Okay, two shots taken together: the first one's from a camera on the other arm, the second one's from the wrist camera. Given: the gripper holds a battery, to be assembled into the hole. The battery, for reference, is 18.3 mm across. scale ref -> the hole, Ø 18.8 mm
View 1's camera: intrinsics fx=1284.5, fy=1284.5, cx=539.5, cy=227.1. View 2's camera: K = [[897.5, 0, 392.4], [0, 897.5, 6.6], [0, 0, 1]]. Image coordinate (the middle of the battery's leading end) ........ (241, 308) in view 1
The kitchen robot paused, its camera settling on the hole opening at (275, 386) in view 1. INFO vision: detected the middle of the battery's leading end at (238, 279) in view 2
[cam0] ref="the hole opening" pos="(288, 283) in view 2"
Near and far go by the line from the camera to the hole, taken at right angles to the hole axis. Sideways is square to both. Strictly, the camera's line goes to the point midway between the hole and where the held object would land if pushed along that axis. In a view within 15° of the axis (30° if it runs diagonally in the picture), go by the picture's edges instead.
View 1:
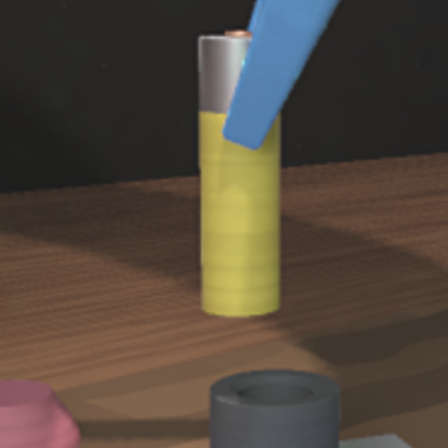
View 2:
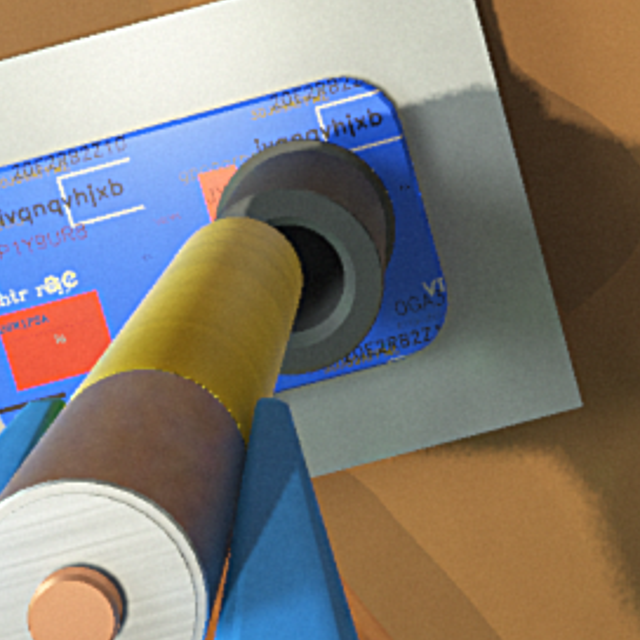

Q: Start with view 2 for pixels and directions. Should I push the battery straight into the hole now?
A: Not yet. Move the battery 7.4 mm to the right and 6.4 mm further from the camera. Then slide it straight in.
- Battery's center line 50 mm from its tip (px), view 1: (239, 101)
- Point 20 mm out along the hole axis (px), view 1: (276, 308)
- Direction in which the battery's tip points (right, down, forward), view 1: [-0.03, 0.98, 0.17]
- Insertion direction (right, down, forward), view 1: [-0.05, 0.98, 0.17]
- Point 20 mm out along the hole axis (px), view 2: (272, 334)
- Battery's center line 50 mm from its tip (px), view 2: (138, 483)
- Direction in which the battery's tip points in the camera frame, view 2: [0.00, -0.05, 1.00]
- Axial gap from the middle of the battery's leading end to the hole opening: 21.4 mm
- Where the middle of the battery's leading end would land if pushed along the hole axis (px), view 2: (260, 232)
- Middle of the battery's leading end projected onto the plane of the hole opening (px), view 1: (240, 393)
